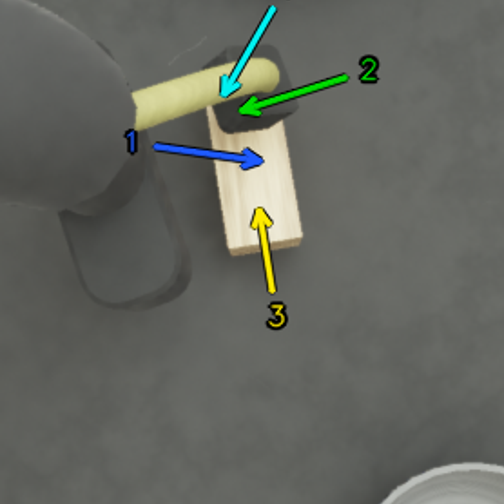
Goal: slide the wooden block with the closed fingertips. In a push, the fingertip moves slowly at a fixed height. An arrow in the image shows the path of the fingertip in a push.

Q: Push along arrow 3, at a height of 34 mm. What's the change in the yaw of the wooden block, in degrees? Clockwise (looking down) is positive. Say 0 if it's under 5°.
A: 0
